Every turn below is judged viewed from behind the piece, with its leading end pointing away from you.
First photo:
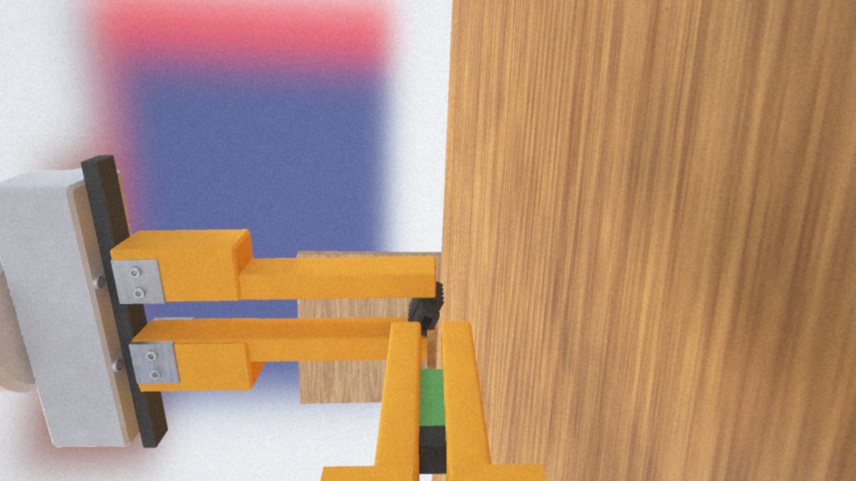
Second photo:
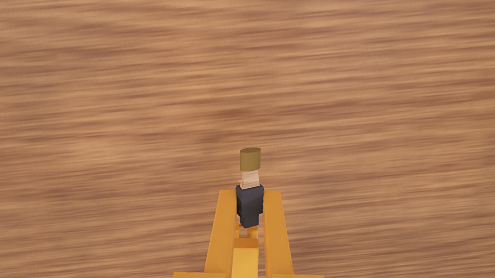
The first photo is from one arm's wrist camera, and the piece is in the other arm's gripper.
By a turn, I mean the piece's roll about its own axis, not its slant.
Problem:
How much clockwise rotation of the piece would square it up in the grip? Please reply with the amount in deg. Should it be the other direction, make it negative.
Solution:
27
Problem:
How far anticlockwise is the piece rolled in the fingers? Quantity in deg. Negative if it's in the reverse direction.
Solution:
27
